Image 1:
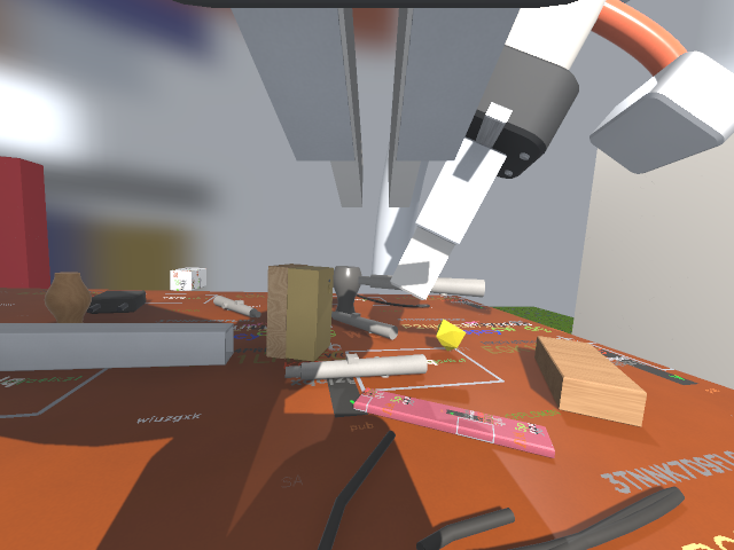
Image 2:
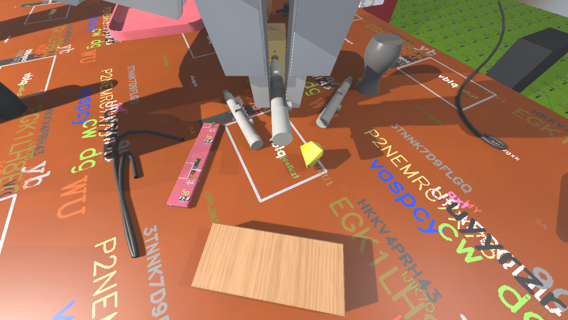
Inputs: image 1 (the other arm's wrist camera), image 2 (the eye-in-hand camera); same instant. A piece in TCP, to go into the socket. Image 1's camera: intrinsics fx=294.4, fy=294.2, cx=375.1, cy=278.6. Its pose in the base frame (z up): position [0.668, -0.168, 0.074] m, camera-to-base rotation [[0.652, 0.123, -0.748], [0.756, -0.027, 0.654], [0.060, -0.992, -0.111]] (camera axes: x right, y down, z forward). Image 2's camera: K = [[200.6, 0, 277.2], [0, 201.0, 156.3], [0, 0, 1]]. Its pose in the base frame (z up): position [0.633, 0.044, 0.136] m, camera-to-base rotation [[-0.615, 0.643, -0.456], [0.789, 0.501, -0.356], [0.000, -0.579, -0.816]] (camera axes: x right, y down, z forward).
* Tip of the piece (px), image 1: (358, 280)
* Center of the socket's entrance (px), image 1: (328, 289)
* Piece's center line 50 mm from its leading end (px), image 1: (436, 285)
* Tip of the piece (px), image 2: (274, 62)
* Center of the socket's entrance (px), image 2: (274, 58)
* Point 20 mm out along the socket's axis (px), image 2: (275, 71)
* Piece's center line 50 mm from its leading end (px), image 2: (278, 104)
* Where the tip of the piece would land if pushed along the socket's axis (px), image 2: (274, 49)
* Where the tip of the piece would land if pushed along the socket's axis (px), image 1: (329, 277)
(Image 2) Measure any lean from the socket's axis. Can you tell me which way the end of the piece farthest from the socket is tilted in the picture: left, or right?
Right
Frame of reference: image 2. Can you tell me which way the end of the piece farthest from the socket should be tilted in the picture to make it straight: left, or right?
Left
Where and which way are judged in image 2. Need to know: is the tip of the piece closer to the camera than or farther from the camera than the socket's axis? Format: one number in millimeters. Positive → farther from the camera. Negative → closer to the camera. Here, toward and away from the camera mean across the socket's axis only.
-8.2
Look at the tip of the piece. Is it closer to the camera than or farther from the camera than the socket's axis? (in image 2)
Closer
